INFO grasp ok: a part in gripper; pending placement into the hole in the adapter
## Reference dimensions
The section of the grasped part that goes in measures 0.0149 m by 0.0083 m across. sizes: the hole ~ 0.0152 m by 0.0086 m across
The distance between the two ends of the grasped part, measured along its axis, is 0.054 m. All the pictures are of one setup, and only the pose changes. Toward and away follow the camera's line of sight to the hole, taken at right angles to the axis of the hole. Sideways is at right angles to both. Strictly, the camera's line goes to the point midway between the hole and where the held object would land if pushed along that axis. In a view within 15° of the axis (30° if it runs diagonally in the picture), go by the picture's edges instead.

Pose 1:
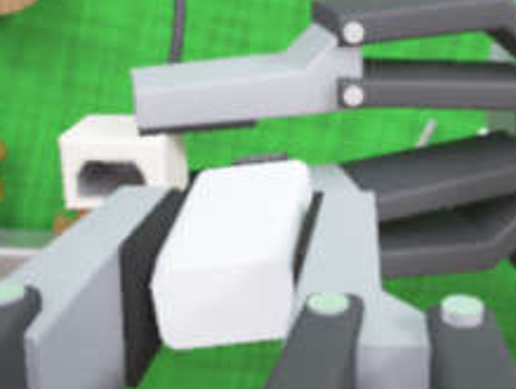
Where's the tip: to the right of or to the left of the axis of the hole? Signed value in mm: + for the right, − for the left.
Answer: +34.4

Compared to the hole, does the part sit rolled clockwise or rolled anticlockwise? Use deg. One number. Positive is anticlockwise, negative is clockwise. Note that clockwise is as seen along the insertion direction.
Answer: +7
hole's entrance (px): (111, 179)
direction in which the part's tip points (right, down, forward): [-0.04, -0.27, 0.96]
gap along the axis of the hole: 3.1 mm

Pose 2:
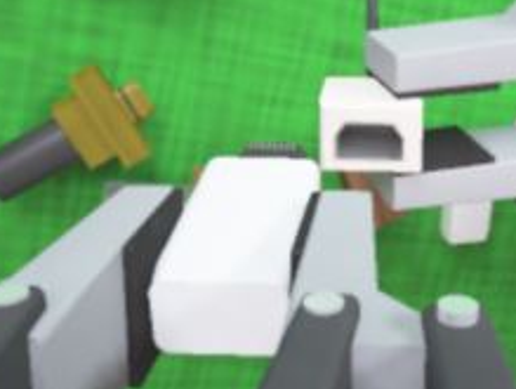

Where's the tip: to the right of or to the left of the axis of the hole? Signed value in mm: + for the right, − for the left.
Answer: -19.4

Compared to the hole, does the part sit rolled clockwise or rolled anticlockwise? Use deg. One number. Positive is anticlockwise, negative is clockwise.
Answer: 0
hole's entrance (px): (369, 141)
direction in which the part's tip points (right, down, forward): [0.02, -0.36, 0.93]
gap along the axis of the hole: 10.6 mm

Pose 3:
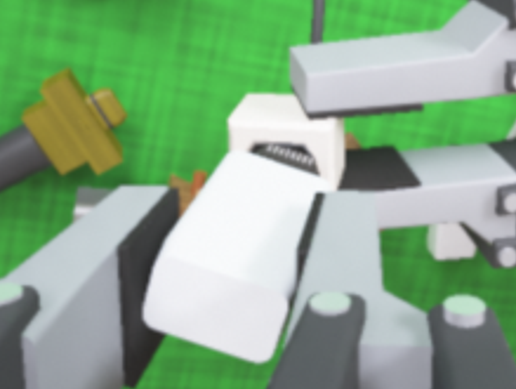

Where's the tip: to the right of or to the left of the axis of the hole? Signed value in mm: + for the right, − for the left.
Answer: +1.9

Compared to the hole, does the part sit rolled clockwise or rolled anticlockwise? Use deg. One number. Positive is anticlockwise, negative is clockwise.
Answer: -17
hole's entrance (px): (279, 162)
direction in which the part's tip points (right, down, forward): [0.08, -0.30, 0.95]
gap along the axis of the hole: 2.2 mm

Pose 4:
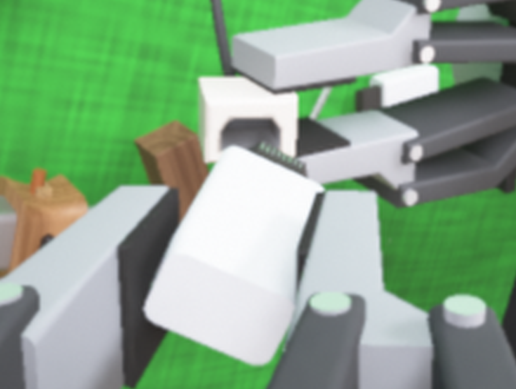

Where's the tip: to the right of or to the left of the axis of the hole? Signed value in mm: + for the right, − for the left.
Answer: +2.1

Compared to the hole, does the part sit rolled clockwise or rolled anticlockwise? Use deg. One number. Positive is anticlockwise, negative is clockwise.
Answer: -22
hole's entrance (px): (250, 133)
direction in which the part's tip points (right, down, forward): [0.02, -0.30, 0.95]
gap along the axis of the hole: 32.2 mm

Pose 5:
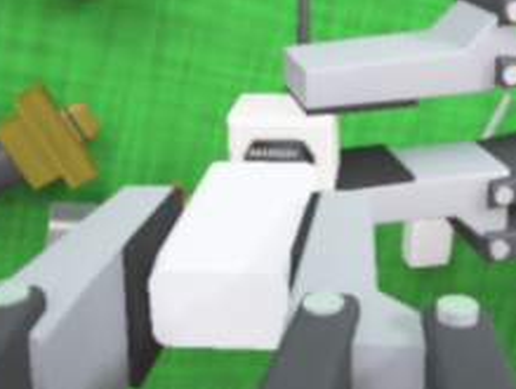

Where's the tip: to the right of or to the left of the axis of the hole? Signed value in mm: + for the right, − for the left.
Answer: 0.0

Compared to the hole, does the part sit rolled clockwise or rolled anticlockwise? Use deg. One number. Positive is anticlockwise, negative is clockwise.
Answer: 0
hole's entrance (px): (278, 159)
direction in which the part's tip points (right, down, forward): [0.02, -0.30, 0.95]
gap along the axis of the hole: 4.5 mm

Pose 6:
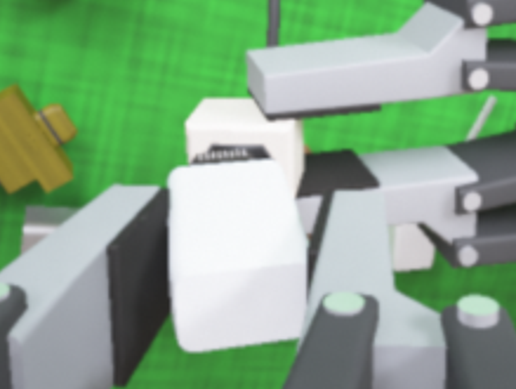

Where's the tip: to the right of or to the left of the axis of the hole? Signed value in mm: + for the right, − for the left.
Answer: -2.6

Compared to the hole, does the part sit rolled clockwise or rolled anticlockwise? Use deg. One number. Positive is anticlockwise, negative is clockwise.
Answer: 0
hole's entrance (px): (238, 165)
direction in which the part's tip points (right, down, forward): [-0.26, -0.29, 0.92]
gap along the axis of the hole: 2.2 mm

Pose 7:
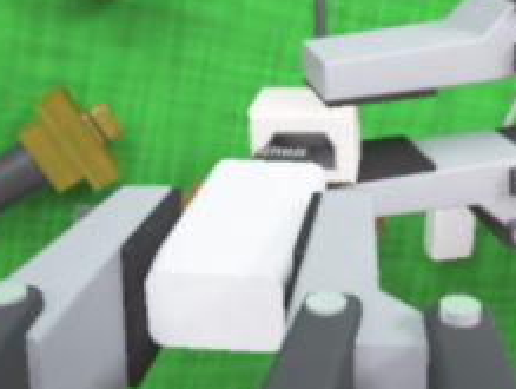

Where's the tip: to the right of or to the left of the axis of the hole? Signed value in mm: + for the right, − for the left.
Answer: -2.3

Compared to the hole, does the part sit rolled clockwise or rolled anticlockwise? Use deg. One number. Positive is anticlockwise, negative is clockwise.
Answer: -2
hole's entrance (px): (300, 152)
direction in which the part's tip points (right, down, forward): [0.07, -0.31, 0.95]
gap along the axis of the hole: 6.1 mm

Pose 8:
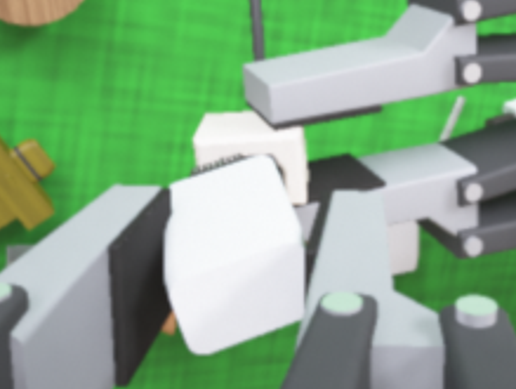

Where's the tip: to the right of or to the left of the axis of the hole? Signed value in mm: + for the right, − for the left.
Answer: -5.5

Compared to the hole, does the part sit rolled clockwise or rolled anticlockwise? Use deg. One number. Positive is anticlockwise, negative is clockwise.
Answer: +11
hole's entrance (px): (248, 176)
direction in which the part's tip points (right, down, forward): [-0.26, -0.23, 0.94]
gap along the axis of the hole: 3.2 mm
